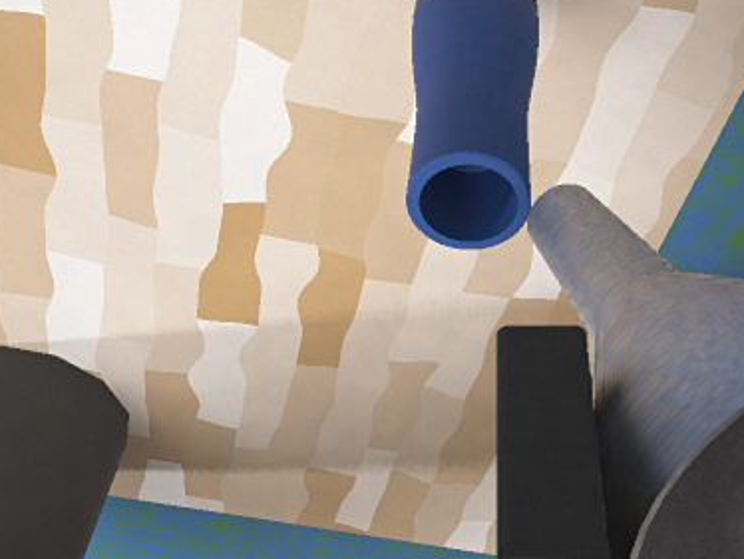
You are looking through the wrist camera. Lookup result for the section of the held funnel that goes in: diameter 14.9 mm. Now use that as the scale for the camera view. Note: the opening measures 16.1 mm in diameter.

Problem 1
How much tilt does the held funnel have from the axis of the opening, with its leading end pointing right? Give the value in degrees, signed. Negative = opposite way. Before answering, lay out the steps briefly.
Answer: Leading end at [561, 217]
30 mm back along its center line: [653, 326]
If it were straight, that would be at [574, 361]
The difference has a component of 78.9 px right
At about 7.63 px/mm, that's 78.9 / 7.63 = 10.3 mm
Its rear end leans asin(10.3 / 30) = 20° that way, so its leading end points left
=> -20
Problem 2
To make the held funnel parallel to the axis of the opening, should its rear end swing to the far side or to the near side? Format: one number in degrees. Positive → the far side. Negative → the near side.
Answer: 8
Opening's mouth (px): [468, 204]
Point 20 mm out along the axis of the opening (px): [465, 290]
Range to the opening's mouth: 14.4 cm
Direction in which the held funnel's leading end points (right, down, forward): [-0.34, -0.46, 0.82]
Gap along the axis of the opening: 3.7 mm
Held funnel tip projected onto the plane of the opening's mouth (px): [560, 202]
